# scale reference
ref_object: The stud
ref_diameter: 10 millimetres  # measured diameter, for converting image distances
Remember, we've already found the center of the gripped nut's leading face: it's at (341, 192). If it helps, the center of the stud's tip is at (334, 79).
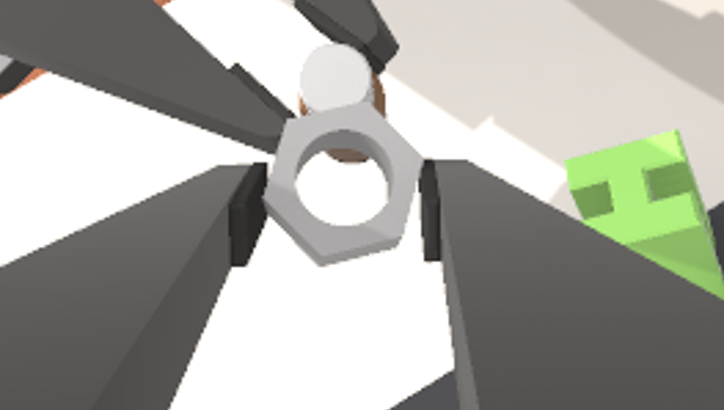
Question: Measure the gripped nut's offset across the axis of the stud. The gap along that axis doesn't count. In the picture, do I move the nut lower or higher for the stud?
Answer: Move it higher in the picture.

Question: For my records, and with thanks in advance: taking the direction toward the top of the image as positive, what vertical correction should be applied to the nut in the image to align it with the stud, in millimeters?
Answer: +15.3 mm

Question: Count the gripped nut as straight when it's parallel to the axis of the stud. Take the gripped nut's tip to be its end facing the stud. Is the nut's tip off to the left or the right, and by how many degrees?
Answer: The left, 5°

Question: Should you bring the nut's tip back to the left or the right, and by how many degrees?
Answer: The right, 5°

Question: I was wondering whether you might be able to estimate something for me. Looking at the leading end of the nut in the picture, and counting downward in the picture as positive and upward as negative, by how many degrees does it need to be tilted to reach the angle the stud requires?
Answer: -9°

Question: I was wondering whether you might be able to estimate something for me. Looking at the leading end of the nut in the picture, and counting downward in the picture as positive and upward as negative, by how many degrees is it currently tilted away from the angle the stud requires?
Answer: +9°
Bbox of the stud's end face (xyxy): [297, 43, 370, 115]
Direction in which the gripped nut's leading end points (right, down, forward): [-0.11, 0.27, 0.96]
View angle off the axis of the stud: 8 degrees
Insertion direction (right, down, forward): [-0.02, 0.11, 0.99]

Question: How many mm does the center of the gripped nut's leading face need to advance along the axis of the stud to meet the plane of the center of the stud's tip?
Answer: Hard to tell when looking along the axis: about 0 to 16 mm. A side view would help.
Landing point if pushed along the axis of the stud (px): (345, 197)
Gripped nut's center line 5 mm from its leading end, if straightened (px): (339, 191)
